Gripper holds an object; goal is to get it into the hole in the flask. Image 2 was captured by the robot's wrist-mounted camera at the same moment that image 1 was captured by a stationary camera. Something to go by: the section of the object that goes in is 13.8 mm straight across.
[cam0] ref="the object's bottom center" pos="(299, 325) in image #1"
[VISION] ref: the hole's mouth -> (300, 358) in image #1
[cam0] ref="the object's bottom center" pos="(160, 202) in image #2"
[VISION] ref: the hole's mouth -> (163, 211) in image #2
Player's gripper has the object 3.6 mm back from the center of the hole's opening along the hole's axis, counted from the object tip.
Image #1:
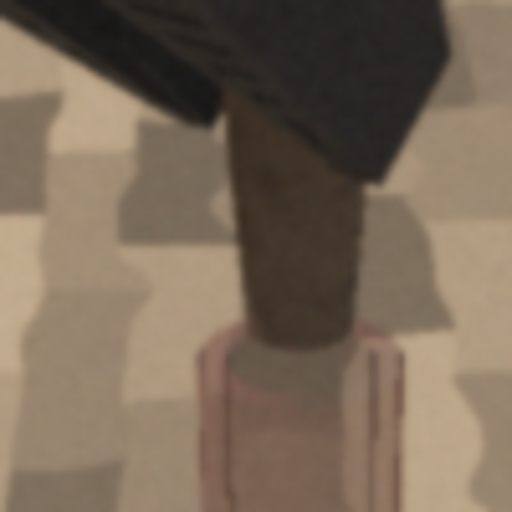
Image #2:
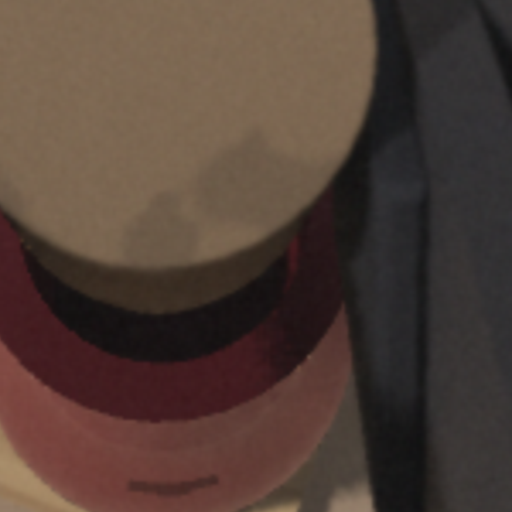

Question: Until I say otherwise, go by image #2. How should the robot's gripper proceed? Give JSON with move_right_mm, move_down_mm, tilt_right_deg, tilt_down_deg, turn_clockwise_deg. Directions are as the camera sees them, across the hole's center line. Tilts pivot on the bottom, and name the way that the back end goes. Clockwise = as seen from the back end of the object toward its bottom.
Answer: {"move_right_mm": 0.1, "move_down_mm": 0.0, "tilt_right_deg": 0, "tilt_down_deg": 0, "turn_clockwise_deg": 0}
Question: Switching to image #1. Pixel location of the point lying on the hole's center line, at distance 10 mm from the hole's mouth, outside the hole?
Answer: (300, 266)
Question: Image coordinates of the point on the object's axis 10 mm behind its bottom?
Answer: (299, 232)
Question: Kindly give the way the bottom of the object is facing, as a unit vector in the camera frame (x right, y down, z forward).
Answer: [-0.03, 0.86, 0.51]
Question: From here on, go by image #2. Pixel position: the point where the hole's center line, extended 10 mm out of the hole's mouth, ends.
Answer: (162, 184)
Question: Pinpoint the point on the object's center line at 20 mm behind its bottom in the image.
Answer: (159, 140)
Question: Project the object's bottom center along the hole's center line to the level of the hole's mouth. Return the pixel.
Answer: (161, 211)
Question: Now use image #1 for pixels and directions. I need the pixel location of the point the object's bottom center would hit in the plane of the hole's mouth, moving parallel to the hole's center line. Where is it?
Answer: (299, 358)
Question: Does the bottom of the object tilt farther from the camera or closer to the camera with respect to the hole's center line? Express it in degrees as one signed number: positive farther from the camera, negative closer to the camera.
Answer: 0
